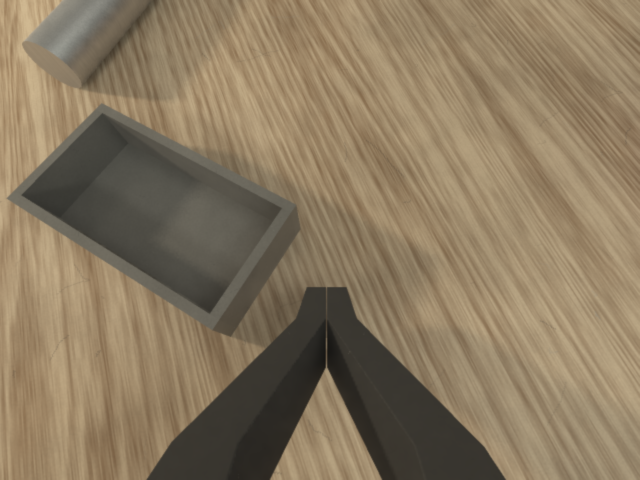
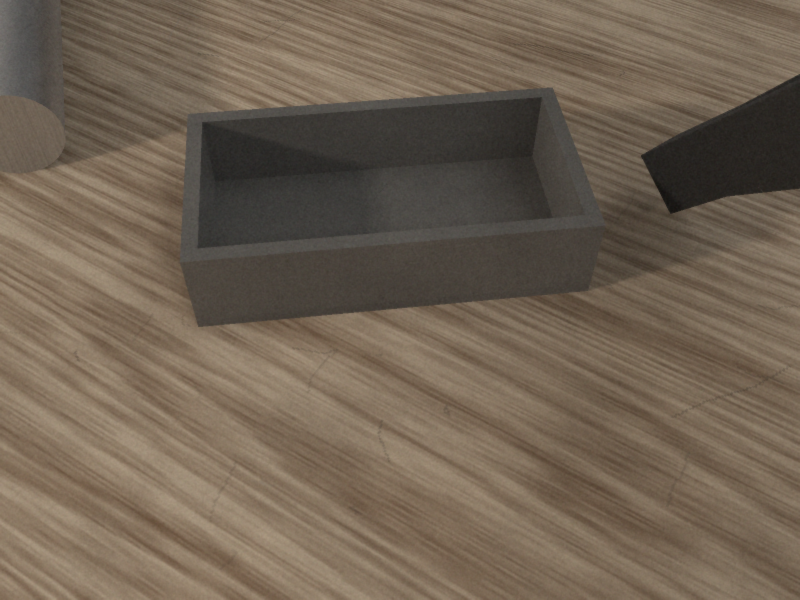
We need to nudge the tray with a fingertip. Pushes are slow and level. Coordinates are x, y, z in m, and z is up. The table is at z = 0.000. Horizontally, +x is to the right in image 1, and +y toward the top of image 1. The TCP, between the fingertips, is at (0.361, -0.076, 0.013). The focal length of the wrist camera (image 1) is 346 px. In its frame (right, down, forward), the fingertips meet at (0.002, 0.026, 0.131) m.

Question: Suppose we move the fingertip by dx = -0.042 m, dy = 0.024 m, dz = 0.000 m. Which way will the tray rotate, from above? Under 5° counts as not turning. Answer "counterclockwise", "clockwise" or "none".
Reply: none
